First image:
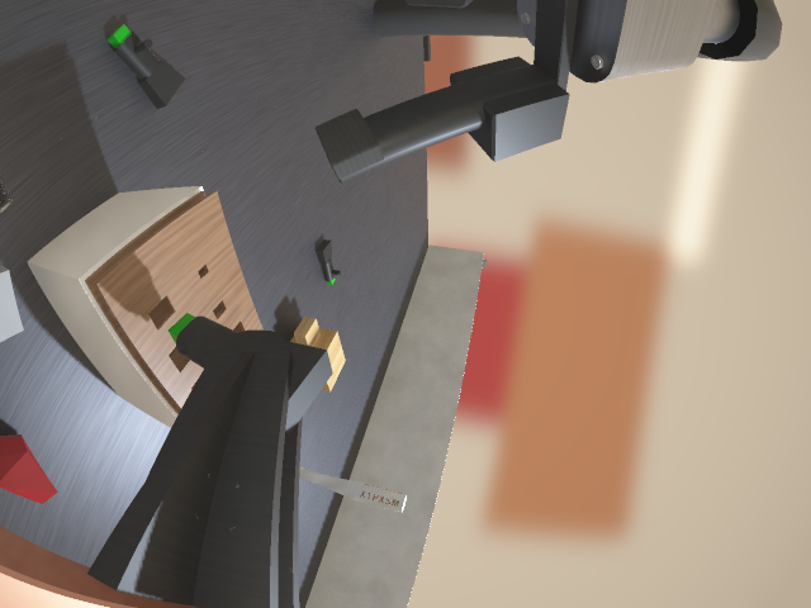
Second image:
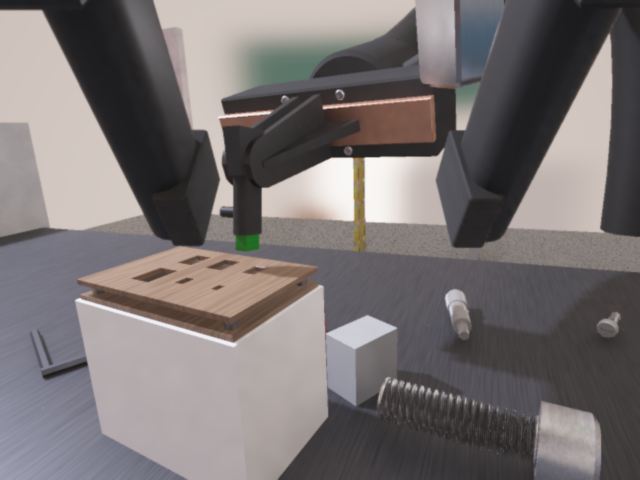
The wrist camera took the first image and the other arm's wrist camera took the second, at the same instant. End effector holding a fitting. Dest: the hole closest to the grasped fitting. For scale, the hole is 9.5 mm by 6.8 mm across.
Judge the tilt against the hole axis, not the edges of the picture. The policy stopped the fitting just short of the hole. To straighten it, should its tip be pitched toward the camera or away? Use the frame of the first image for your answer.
Its tip should be pitched toward the camera.
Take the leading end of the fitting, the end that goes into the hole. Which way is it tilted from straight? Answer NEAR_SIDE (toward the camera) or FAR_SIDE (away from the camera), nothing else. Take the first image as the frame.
FAR_SIDE
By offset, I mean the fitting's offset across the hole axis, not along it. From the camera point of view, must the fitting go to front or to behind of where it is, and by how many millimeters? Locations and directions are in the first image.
To front, 3 mm
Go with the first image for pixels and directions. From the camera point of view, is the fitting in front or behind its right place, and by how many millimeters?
Behind, 3 mm
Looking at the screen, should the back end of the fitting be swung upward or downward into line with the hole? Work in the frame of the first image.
upward
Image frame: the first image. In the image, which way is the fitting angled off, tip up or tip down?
Tip up
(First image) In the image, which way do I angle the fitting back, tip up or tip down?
Tip down
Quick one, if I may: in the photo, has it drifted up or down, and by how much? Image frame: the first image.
Down, 3 mm
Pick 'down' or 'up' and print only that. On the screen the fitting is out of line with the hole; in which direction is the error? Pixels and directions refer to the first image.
down
